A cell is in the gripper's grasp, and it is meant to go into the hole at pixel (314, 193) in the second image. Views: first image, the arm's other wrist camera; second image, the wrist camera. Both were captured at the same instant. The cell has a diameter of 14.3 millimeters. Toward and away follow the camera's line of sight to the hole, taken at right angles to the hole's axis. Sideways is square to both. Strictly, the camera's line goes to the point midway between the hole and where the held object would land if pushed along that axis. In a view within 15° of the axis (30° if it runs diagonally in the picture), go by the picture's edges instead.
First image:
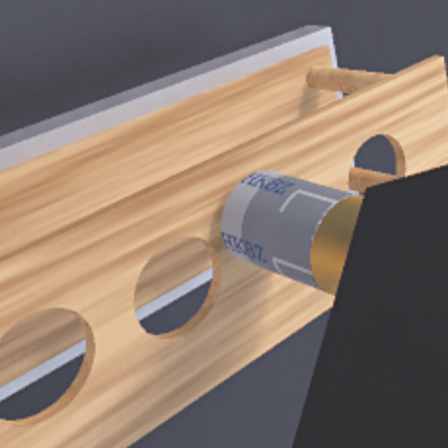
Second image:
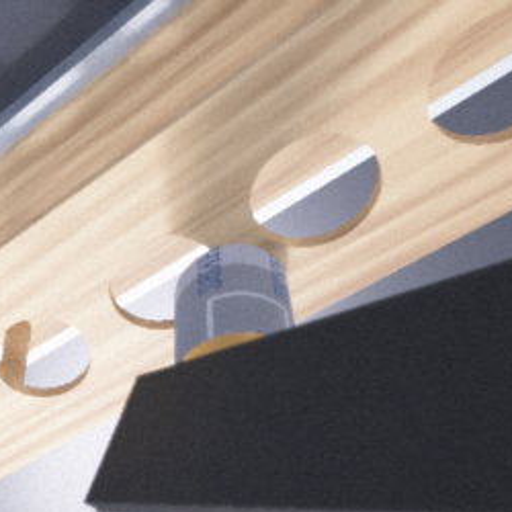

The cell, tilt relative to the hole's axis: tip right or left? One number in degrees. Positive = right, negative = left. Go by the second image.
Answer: +1
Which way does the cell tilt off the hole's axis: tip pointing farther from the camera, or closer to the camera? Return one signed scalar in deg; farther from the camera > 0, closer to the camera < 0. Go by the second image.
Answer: +2
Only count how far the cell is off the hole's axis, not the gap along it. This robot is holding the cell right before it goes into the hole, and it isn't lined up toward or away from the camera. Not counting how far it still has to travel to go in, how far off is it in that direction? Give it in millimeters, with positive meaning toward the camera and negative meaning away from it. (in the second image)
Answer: -10 mm
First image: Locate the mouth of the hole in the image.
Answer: (179, 287)
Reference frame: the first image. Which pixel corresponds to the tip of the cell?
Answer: (257, 214)
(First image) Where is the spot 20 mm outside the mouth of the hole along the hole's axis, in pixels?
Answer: (263, 320)
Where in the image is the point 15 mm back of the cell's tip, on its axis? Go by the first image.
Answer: (320, 235)
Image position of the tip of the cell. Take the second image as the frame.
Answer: (229, 291)
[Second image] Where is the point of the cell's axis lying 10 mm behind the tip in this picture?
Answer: (233, 332)
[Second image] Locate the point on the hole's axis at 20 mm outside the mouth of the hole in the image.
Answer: (340, 280)
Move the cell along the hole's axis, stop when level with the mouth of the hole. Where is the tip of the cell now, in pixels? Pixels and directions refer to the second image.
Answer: (229, 285)
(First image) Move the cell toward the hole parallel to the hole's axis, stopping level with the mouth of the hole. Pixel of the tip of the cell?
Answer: (251, 212)
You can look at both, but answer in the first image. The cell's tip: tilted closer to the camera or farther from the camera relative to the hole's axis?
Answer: closer
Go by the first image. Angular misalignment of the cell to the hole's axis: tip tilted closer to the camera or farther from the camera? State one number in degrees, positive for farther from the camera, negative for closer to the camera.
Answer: -2
